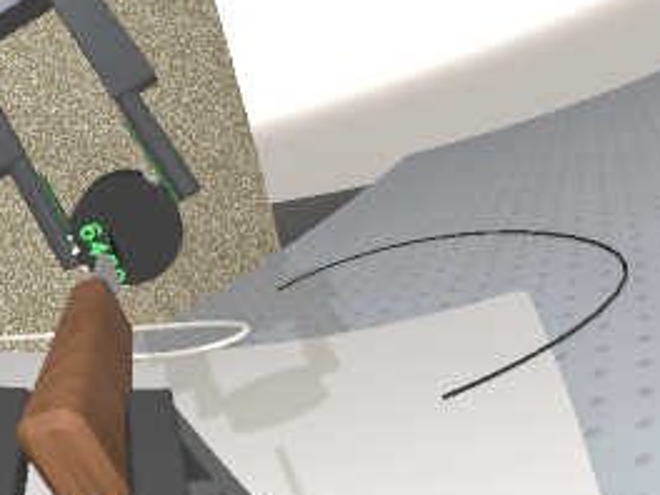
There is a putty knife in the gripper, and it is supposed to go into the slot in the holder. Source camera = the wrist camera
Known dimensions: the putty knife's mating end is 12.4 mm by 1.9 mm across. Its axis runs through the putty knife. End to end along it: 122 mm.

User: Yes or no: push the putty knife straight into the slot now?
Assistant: Yes. It's lined up and straight, so push it straight in.
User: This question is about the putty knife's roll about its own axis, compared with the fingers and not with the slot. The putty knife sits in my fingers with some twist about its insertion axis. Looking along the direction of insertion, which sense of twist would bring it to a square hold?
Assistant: Clockwise
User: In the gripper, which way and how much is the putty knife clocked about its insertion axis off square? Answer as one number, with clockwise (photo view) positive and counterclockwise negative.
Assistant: -25.9°
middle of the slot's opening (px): (113, 247)
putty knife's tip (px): (110, 262)
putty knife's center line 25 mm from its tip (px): (107, 283)
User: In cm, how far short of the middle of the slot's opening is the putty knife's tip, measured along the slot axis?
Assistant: Unclear from nearly end-on: roughly 0.90 to 3.20 cm. A look from the side would help.
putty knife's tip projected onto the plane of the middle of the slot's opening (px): (113, 247)
